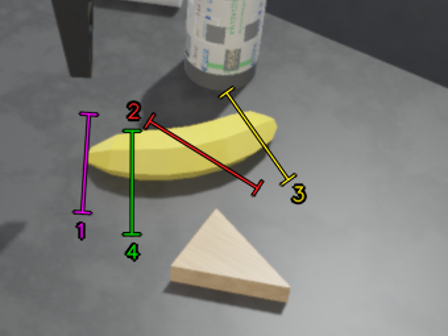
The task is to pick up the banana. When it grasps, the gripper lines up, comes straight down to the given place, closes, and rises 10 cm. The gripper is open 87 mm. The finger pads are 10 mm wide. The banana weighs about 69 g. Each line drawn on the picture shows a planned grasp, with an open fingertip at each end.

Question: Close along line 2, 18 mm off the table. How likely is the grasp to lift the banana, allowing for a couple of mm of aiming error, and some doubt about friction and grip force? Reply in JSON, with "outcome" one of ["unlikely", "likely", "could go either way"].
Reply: {"outcome": "unlikely"}
